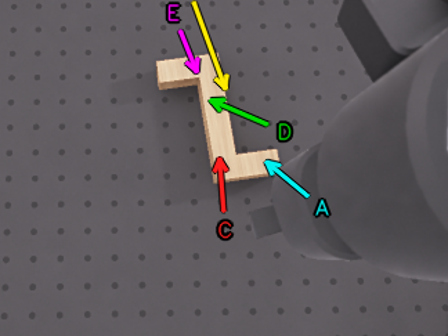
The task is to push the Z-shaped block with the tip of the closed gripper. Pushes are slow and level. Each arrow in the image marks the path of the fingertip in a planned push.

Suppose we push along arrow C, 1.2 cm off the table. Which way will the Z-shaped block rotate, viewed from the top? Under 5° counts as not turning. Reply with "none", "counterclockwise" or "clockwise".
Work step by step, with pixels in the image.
The push goes from (223, 210) to (219, 159).
In the image, it goes mostly up.
The center of mass is at (215, 118).
The push's line passes through the center of mass.
Pushing up, through the center of mass, slides it with almost no turn.
Answer: none
